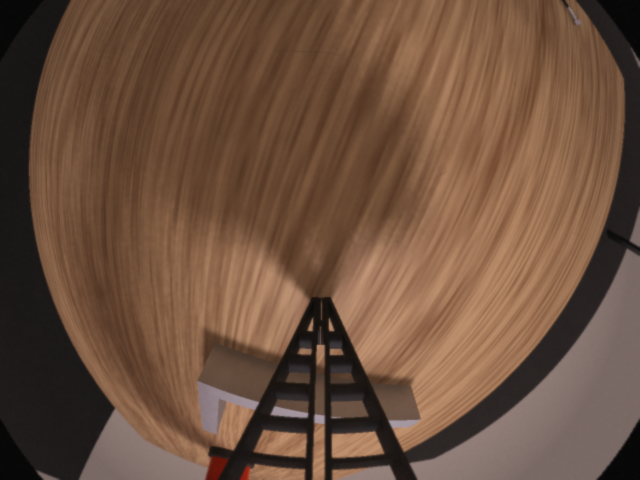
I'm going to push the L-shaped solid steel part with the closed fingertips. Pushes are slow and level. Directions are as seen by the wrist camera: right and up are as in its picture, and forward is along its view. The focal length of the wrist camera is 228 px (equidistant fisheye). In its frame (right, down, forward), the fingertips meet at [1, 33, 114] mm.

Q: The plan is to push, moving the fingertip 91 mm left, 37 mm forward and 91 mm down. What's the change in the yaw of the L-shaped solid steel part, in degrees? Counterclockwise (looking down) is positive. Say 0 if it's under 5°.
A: 28

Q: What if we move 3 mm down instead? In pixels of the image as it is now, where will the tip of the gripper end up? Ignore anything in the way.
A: [321, 310]

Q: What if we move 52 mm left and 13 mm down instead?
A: [227, 322]

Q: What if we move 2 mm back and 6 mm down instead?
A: [321, 317]

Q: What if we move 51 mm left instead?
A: [226, 300]
